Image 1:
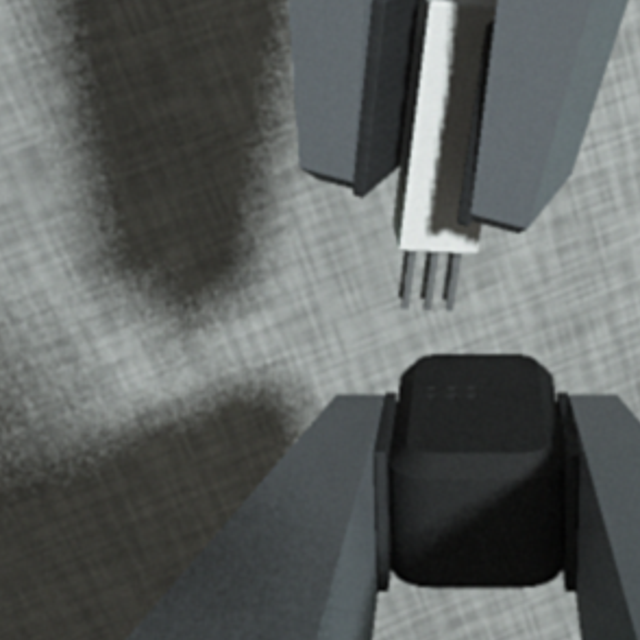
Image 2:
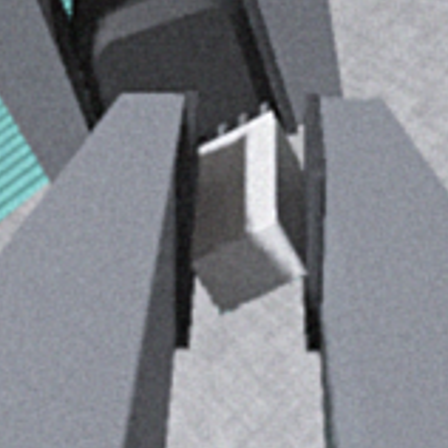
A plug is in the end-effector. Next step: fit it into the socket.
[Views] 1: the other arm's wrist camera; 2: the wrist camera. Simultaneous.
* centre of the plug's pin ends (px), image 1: (425, 303)
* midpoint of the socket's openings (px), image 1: (451, 392)
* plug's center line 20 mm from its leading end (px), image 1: (448, 137)
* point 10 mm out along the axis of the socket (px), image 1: (451, 316)
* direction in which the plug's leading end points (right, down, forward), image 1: [-0.14, 0.87, 0.48]
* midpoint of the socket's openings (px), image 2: (227, 142)
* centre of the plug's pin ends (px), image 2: (250, 127)
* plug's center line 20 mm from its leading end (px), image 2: (248, 201)
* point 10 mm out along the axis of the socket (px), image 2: (241, 182)
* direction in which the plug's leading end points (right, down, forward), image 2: [0.01, -0.29, 0.96]
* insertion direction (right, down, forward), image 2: [-0.16, -0.37, 0.91]
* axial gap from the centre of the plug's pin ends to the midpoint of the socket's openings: 0.0147 m
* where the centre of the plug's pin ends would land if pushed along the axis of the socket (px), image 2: (228, 71)
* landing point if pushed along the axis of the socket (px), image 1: (427, 421)

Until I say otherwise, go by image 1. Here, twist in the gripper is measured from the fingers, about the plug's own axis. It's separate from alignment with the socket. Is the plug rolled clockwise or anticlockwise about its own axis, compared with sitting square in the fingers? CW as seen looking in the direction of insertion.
anticlockwise

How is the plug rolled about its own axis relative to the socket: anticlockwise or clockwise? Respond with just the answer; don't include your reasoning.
anticlockwise

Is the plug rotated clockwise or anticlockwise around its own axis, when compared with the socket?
anticlockwise

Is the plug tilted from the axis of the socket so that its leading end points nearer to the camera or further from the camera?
further

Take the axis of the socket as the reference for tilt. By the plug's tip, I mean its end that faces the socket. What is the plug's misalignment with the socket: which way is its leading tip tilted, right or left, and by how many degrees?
Left, 8 degrees

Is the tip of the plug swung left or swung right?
It's swung left.

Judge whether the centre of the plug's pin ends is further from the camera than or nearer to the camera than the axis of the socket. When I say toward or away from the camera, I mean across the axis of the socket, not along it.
nearer

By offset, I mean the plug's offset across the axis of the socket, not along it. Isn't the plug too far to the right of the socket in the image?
No

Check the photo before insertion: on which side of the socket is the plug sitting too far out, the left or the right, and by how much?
The left, 3.0 mm
